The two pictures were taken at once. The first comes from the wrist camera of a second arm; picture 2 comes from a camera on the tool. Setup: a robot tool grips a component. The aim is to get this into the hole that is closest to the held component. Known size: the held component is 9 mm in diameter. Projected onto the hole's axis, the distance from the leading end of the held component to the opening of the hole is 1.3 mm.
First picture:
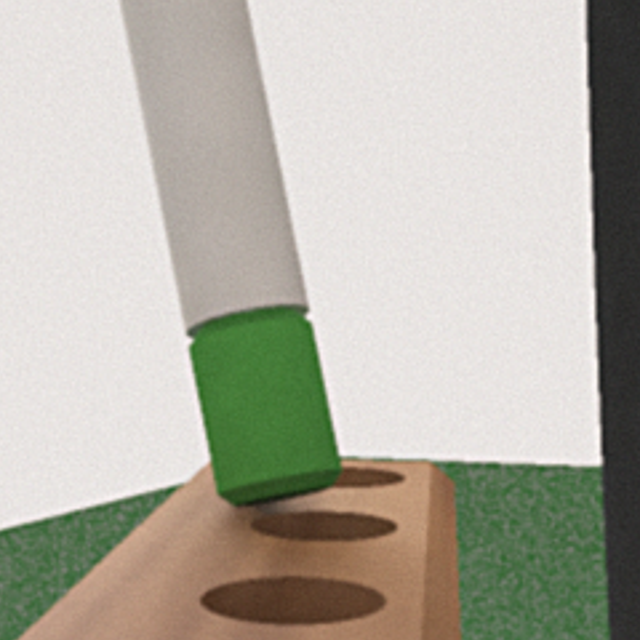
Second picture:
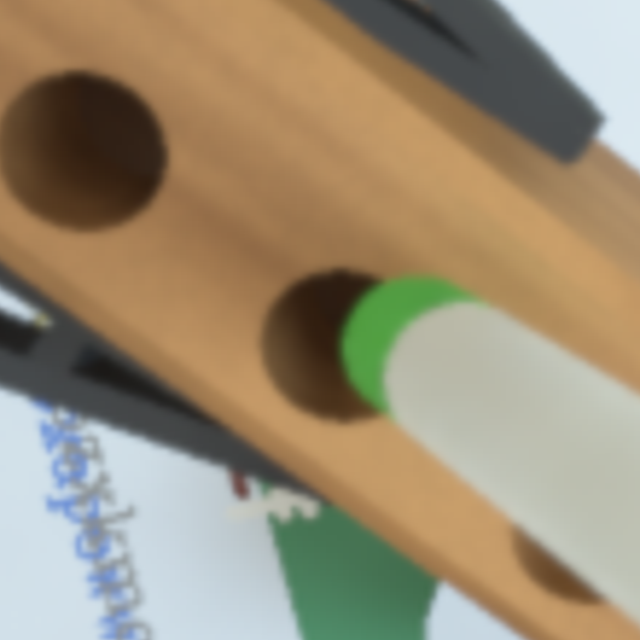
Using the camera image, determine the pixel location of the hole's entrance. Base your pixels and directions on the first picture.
[324, 525]
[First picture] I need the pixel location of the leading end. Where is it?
[283, 497]
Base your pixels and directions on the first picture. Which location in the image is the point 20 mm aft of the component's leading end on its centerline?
[227, 219]
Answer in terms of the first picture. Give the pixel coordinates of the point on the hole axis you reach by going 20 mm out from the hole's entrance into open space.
[327, 221]
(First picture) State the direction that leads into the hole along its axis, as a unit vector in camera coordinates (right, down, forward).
[-0.01, 0.98, 0.22]
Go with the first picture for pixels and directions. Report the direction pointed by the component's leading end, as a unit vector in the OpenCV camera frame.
[0.20, 0.98, -0.04]
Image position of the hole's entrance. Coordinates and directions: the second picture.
[343, 346]
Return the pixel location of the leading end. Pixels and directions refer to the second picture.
[414, 343]
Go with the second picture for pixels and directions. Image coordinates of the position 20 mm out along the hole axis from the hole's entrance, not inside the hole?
[294, 418]
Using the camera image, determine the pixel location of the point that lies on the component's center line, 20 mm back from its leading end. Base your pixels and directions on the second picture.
[494, 400]
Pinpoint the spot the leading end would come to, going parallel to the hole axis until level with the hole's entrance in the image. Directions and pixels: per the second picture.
[416, 339]
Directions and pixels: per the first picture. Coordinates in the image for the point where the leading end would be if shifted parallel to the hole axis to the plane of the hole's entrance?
[282, 515]
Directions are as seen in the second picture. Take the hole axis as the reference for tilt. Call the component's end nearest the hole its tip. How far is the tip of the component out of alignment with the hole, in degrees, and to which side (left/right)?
19 degrees, left
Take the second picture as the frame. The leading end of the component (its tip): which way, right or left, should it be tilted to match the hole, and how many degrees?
Right, 19°
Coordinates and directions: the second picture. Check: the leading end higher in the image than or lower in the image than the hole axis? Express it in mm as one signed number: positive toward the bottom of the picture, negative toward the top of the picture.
-0.3
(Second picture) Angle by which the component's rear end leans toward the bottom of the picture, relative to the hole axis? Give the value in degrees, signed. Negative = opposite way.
-1
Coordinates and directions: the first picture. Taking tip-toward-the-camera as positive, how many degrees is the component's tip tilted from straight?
15 degrees
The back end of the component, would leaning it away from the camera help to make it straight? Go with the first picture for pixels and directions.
No
